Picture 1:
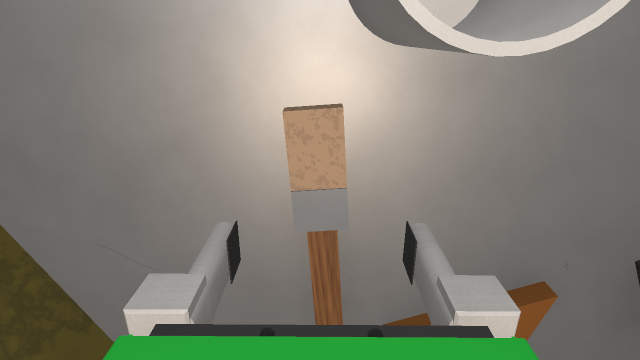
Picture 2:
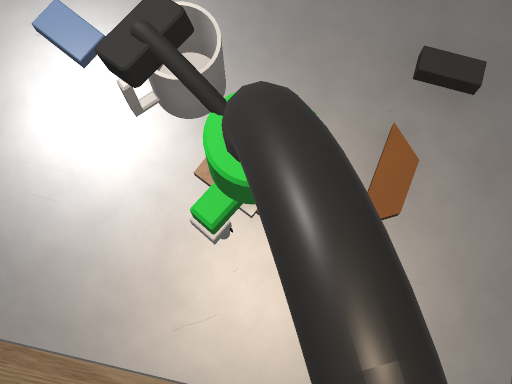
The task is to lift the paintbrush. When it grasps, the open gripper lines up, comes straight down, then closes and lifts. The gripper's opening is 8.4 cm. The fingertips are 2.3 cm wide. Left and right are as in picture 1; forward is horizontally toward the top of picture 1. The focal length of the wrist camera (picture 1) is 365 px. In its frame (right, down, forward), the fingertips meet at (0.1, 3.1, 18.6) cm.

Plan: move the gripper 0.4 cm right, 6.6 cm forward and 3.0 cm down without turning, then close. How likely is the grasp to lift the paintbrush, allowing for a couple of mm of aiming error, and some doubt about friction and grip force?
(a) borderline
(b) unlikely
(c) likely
c
